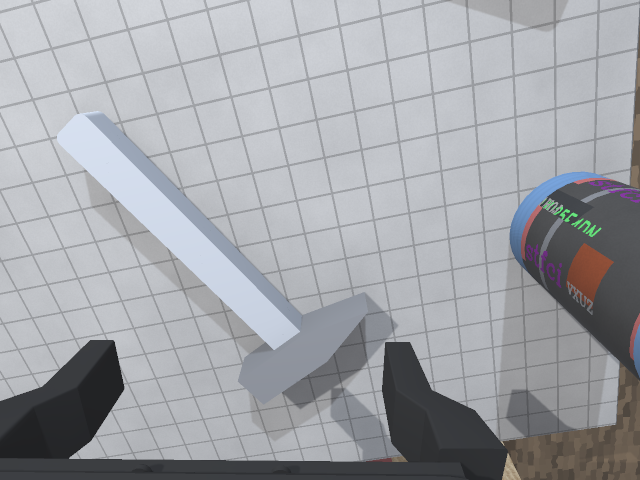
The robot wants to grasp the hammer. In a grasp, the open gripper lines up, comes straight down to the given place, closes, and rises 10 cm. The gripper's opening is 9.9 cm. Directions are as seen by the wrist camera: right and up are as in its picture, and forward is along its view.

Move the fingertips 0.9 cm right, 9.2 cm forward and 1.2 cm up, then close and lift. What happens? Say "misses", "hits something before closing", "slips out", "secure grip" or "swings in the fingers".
secure grip

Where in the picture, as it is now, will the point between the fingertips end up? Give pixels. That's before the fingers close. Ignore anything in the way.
(291, 299)
